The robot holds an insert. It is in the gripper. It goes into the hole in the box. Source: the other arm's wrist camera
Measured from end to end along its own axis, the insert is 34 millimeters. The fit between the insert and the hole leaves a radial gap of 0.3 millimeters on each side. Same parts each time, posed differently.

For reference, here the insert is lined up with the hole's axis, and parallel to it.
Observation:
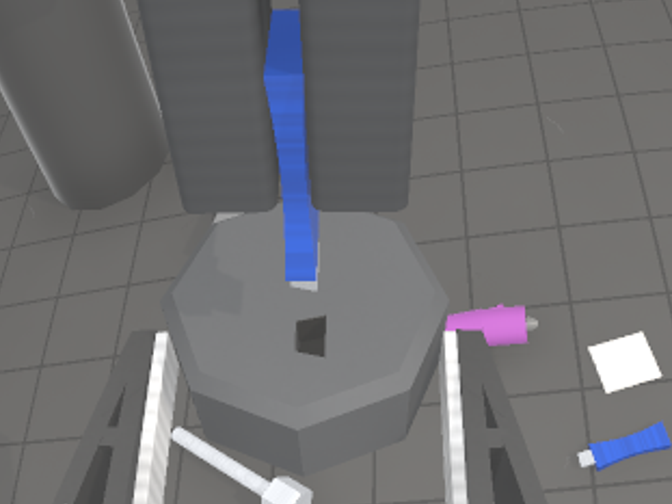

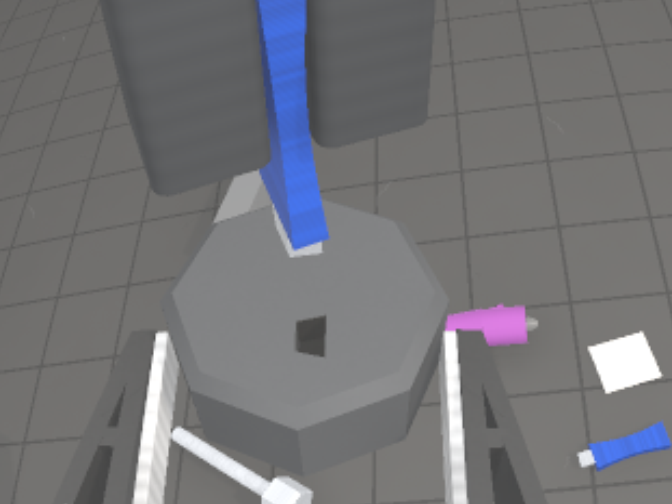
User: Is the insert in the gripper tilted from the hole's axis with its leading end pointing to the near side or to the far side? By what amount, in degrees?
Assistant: Far side, 3°
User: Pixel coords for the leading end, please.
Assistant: [297, 237]
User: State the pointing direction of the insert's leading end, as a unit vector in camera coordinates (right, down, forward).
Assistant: [0.02, 0.46, 0.89]

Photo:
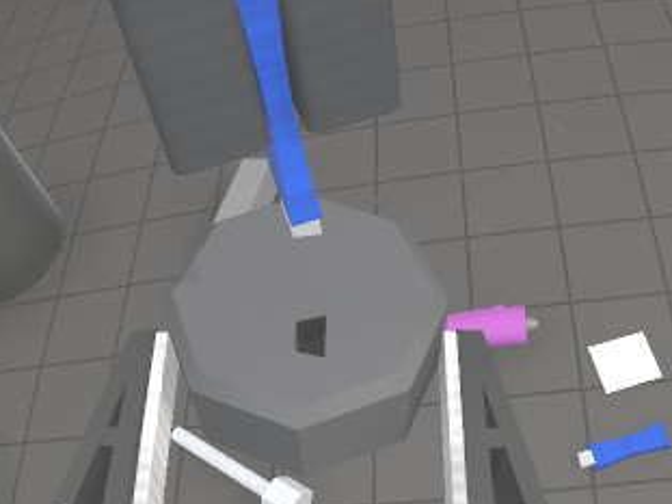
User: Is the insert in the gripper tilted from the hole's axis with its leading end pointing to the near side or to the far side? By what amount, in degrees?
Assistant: Near side, 1°
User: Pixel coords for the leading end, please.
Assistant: [302, 221]
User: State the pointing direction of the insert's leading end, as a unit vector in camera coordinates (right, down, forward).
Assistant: [0.10, 0.51, 0.86]

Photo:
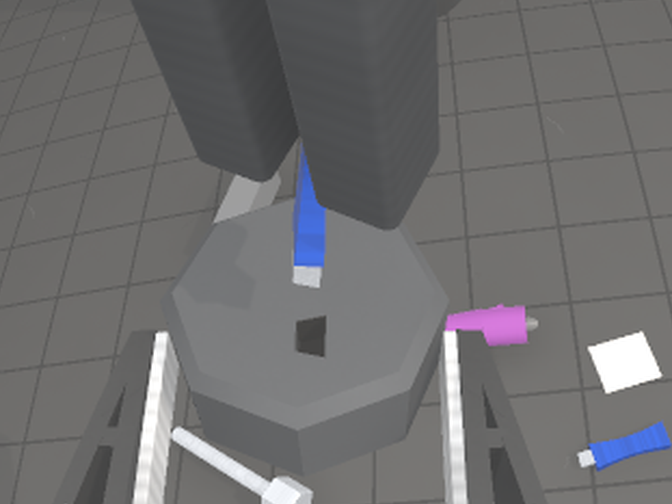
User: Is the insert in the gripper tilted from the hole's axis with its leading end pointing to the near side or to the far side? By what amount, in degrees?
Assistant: Near side, 12°
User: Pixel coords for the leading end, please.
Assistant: [305, 273]
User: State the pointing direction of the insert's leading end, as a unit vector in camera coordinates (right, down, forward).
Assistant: [-0.10, 0.68, 0.72]

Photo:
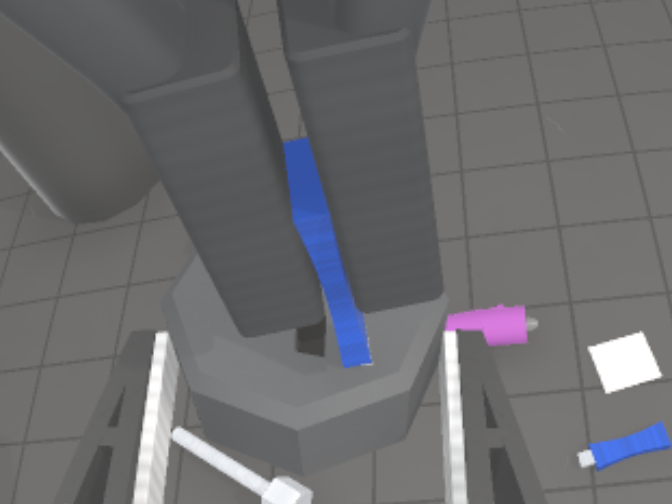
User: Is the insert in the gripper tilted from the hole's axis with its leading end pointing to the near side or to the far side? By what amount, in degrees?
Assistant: Far side, 3°
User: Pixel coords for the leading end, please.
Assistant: [357, 350]
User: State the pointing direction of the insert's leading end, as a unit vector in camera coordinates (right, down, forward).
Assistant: [0.14, 0.44, 0.88]

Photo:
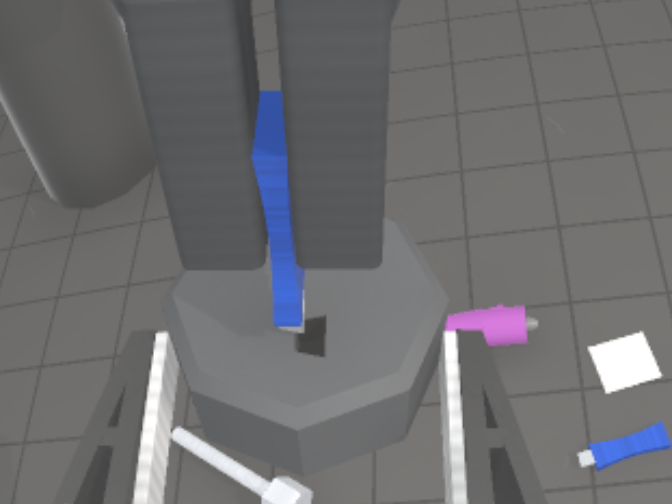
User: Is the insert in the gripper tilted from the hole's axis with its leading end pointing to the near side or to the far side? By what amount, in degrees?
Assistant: 0°
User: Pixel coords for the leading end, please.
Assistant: [292, 316]
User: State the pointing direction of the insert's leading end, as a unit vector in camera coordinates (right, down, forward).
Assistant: [0.00, 0.51, 0.86]

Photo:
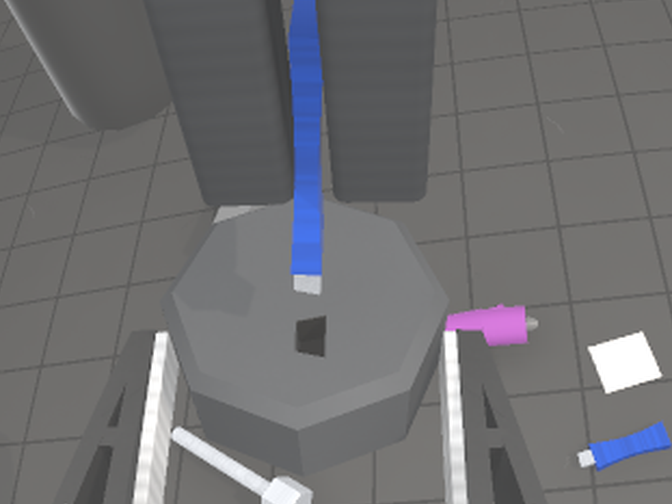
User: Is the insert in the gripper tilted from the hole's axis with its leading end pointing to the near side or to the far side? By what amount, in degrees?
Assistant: Near side, 11°
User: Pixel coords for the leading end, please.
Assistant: [307, 279]
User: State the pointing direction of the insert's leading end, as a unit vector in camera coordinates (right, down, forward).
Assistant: [-0.04, 0.66, 0.75]
